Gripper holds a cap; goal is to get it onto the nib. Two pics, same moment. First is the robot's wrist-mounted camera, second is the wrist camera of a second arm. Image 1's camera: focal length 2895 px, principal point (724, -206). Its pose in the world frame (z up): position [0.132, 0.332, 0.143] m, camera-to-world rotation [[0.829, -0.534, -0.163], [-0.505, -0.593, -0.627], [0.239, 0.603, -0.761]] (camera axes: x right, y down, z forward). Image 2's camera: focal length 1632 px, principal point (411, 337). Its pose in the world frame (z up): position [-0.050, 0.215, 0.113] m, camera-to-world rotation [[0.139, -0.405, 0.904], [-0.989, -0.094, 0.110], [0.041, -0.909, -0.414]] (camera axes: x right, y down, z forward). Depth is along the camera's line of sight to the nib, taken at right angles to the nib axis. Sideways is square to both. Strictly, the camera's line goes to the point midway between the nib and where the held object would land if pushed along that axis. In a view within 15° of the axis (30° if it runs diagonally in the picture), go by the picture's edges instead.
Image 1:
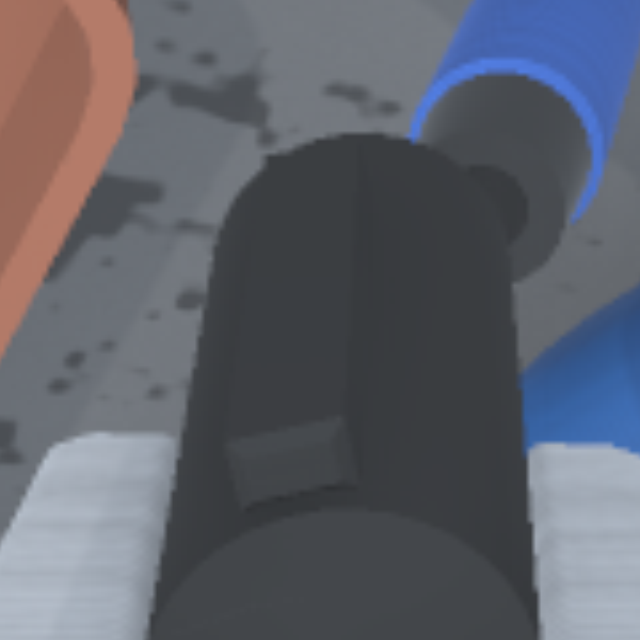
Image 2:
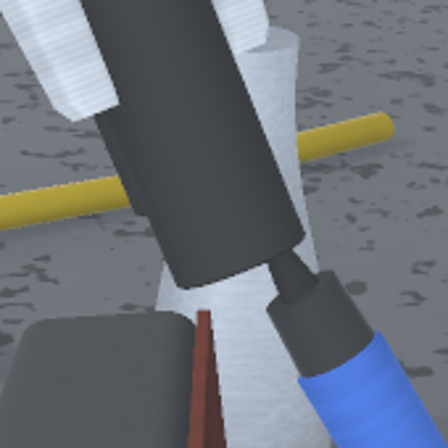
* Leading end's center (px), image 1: (362, 270)
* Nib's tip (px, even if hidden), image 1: (467, 247)
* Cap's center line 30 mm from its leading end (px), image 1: (345, 624)
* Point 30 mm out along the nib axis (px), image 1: (336, 573)
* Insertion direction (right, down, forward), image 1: [0.06, -0.21, 0.98]
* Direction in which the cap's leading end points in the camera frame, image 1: [-0.10, -0.24, 0.97]
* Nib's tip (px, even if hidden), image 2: (275, 248)
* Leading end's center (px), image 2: (242, 262)
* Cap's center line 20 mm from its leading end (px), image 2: (157, 59)
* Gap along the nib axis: 1.2 mm
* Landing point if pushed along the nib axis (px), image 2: (248, 272)
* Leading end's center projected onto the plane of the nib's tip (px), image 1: (367, 260)
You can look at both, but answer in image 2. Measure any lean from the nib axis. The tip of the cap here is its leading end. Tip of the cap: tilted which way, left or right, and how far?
9° to the left
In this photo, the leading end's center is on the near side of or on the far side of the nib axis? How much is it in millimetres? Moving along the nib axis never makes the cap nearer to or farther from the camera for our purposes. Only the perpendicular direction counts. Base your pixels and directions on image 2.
Near side, 3.1 mm
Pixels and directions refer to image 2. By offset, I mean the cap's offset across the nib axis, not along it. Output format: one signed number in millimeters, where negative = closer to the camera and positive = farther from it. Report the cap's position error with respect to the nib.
-3.1
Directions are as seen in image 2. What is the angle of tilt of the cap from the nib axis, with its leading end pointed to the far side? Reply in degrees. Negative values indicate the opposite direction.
-4
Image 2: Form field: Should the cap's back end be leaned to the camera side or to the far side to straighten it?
The back end should be leaned 4° to the camera side.
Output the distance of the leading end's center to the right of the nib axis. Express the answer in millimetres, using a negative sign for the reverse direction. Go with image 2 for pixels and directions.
-3.3
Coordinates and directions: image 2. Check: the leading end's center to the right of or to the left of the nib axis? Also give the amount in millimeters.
Left, 3.3 mm
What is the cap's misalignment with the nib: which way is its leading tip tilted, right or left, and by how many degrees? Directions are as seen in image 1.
Left, 9 degrees
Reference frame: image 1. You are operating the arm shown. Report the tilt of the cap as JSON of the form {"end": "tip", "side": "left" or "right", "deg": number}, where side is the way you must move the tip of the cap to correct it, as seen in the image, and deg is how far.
{"end": "tip", "side": "right", "deg": 9}
